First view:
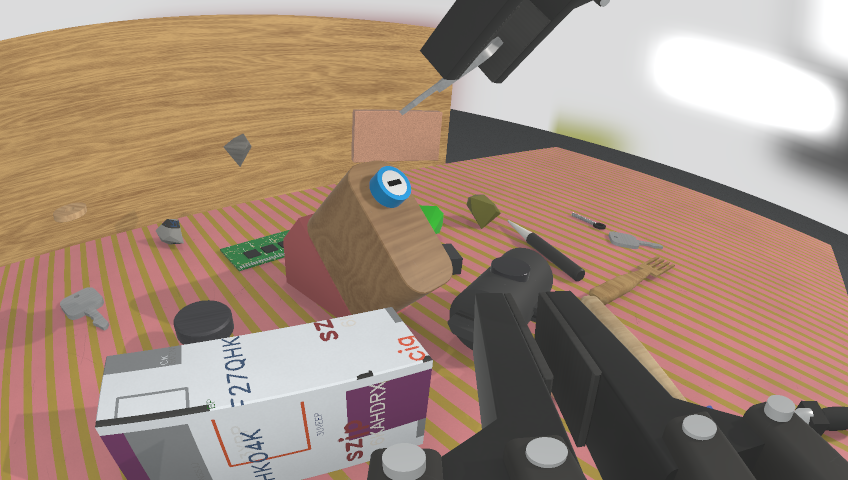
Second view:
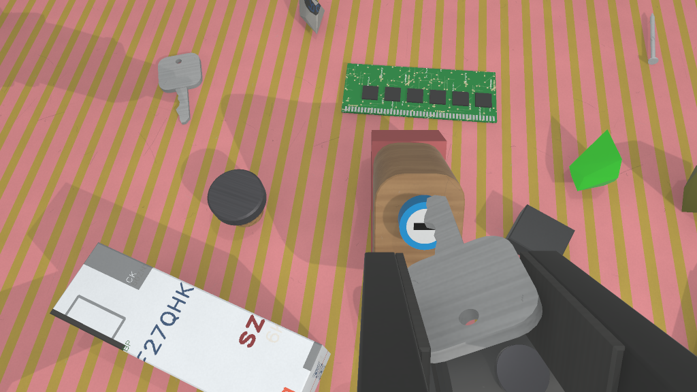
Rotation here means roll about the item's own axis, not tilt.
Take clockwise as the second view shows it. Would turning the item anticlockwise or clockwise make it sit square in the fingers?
clockwise
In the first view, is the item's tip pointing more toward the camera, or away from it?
away
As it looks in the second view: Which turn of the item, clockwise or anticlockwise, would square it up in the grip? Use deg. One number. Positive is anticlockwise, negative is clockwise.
-26
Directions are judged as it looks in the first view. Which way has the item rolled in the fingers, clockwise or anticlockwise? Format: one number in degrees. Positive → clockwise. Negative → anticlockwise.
-26
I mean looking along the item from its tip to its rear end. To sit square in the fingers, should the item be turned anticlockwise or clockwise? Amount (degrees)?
anticlockwise, 26°
